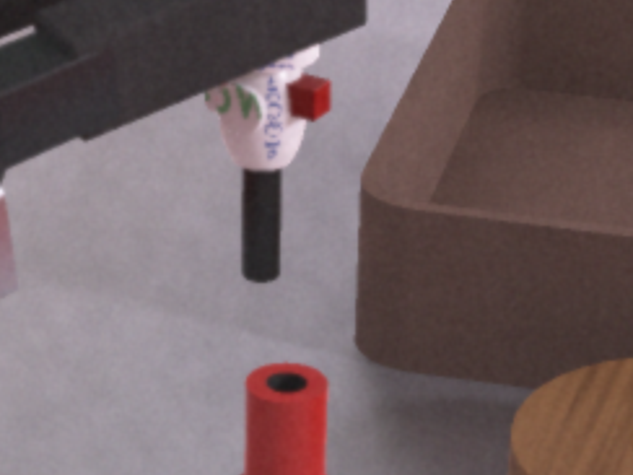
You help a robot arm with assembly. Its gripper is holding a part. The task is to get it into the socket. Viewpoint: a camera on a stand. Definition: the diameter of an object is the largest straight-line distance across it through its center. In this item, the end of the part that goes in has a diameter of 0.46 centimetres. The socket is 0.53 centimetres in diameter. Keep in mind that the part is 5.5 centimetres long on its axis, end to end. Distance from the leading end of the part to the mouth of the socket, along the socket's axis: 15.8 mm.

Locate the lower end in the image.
(260, 274)
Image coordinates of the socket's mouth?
(286, 382)
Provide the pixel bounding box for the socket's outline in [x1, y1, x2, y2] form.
[265, 372, 307, 393]
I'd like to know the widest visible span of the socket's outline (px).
42
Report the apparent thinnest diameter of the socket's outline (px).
21
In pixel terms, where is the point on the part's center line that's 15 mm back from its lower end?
(261, 158)
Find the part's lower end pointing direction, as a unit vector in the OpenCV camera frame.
[-0.03, 0.85, 0.53]
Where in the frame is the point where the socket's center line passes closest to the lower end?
(289, 266)
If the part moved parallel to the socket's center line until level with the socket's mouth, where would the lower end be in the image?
(259, 390)
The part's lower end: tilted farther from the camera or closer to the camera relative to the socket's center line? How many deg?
1° closer
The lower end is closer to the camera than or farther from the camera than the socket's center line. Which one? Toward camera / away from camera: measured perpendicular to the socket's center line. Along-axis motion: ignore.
Closer
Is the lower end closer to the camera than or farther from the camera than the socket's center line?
Closer
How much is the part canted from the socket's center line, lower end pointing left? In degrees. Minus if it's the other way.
0
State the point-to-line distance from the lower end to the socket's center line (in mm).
4.0
